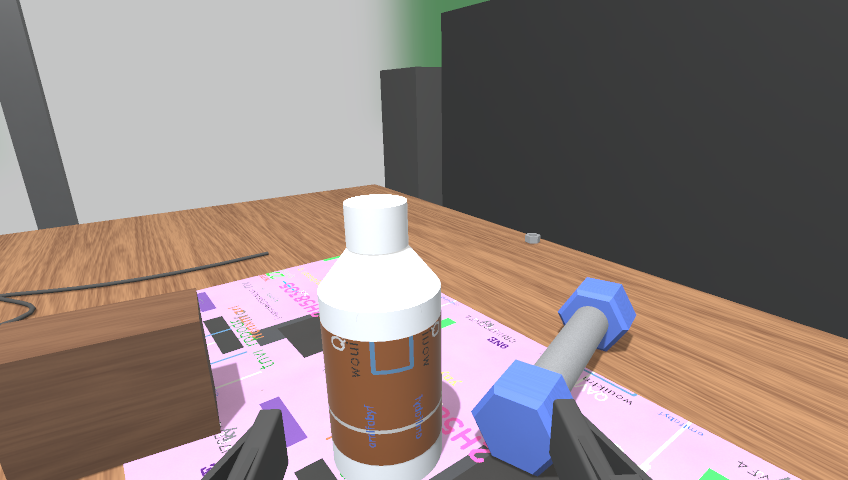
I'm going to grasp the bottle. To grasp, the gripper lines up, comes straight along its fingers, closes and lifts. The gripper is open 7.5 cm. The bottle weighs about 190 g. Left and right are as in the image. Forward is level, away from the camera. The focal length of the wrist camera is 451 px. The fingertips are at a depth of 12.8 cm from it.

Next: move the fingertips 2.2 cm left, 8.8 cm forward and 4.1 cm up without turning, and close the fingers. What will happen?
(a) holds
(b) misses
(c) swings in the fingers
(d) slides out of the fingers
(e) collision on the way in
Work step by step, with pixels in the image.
Open fingertips: [284, 215] and [455, 211]
Their height above the table: 12.7 cm
Way in: clear.
The fingers overlap it by 1.4 cm from their tips.
Width at the pads: 2.7 cm
Once gripped, the pads press on it about 5° from head-on.
Weight: about 190 g
Center of mass: [383, 354]
The pads can hold that.
Answer: a
